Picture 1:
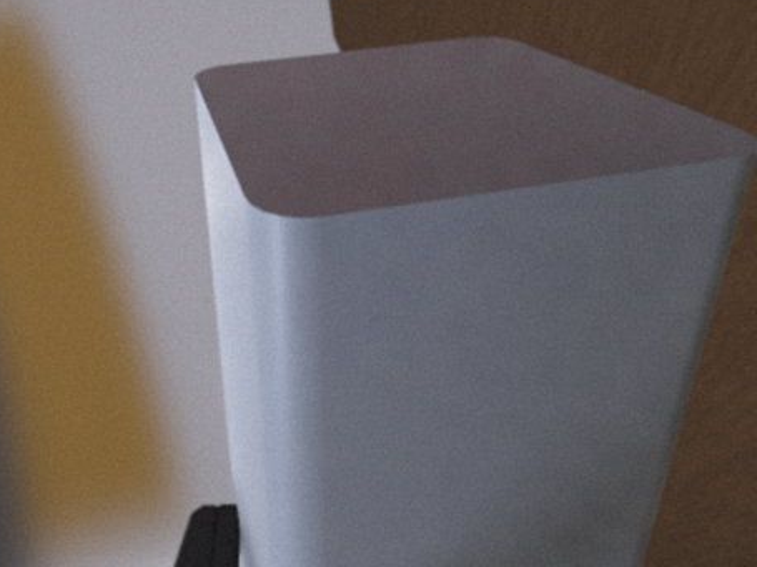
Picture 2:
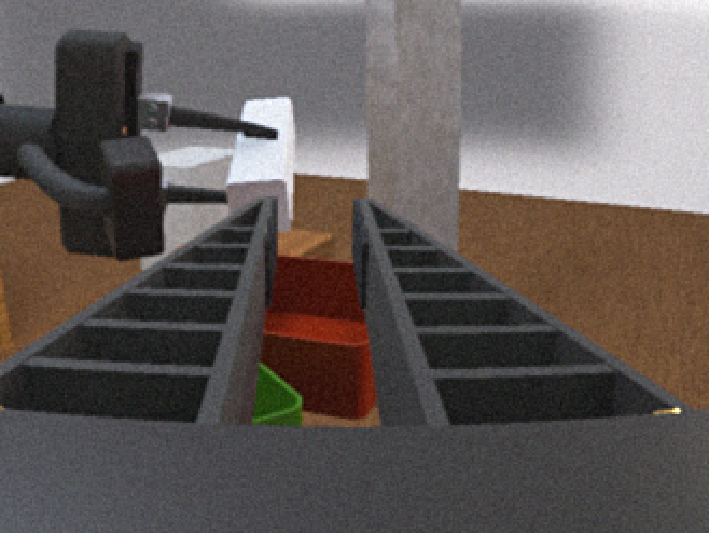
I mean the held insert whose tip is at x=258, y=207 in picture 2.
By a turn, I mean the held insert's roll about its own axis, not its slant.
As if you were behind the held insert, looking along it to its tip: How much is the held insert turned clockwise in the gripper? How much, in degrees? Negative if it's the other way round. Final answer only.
12
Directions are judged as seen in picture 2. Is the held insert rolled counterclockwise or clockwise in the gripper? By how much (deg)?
counterclockwise, 12°
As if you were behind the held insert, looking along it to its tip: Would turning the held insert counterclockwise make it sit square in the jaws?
yes
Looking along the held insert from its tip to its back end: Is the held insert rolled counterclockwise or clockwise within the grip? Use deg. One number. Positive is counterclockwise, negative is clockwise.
12
